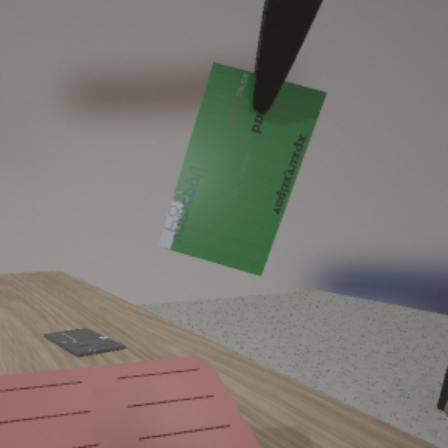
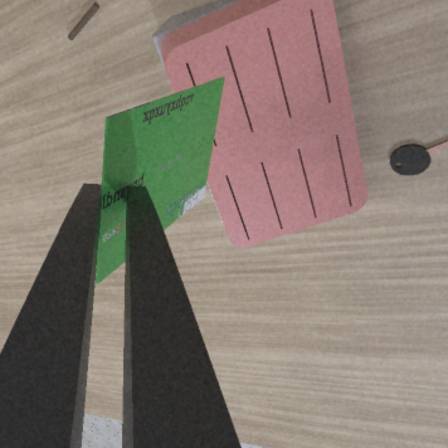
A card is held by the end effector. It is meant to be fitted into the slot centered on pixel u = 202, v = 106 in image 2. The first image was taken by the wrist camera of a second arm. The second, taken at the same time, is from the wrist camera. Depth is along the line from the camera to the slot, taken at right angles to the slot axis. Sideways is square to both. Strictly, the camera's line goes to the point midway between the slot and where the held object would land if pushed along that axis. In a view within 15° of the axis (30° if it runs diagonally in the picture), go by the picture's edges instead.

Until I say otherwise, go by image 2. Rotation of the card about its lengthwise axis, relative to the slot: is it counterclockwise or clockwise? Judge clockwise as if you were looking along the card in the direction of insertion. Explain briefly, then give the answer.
Across its tip, its midline runs from (203, 194) to (223, 80)
Matched to the slot, that would run from (228, 196) to (196, 82)
So it's rolled about 26° clockwise
Answer: Clockwise
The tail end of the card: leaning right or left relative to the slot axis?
Left
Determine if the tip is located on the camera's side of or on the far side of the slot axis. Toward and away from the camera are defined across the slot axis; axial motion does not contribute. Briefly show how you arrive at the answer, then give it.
Image 2: tip at (213, 140), slot at (202, 106)
Image 1: tip at (209, 261), slot at (159, 373)
Let g be the gap along the axis, d the offset away from image 2's camera, and s the offset to the right in image 2
s ≈ -1.2 mm
In image 2 it looks 15.3 mm out along the axis: 0.35 g + 0.94 d + 0.01 s = 15.3
In image 1 it looks 61.5 mm out along the axis: 0.73 g - 0.35 d - 0.59 s = 61.5
Solving: g = 77.3 mm, d = -12.5 mm
Answer: Camera's side
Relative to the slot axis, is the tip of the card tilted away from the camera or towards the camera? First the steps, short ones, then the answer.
Tip at (213, 140)
50 mm back along its center line: (158, 173)
If it were straight, that would be at (235, 197)
The difference has a component of 40.6 px towards the camera
At about 2.52 px/mm, that's 40.6 / 2.52 = 16.1 mm
Its tail end leans asin(16.1 / 50) = 19° that way, so its tip points away from the camera
Answer: Away
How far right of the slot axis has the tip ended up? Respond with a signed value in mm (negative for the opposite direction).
-1.2
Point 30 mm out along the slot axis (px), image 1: (168, 336)
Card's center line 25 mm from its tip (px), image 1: (225, 211)
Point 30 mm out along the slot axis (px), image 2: (209, 125)
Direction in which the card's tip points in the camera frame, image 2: [0.54, -0.36, 0.76]
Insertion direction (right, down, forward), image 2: [0.02, -0.54, 0.84]
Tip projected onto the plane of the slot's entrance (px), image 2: (192, 87)
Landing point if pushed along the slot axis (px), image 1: (177, 369)
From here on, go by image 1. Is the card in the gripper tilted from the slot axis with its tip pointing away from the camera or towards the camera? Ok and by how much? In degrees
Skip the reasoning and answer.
32 deg towards
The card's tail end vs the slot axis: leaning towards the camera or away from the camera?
Away
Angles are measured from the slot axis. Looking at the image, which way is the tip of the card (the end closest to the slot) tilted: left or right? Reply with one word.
left
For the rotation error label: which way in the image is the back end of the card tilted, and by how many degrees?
Right, 2°
